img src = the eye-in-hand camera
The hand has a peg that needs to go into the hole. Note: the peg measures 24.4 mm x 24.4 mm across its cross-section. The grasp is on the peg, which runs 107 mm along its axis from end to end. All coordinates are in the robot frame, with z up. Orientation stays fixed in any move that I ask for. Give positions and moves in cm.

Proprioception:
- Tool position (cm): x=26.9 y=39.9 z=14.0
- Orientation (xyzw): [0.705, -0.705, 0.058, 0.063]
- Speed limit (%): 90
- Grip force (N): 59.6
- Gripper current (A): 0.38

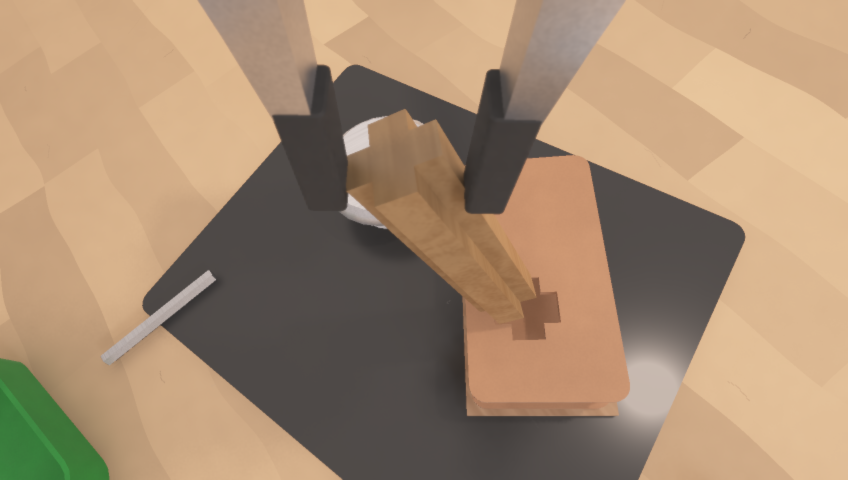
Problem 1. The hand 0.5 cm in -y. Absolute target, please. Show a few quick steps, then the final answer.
Now at x=26.9 y=39.9 z=14.0
Move by x=0.0 y=-0.5 z=0.0
x: 26.9 + 0.0 = 26.9
y: 39.9 - 0.5 = 39.4
z: 14.0 + 0.0 = 14.0
So: x=26.9 y=39.4 z=14.0
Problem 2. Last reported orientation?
[0.705, -0.705, 0.058, 0.063]
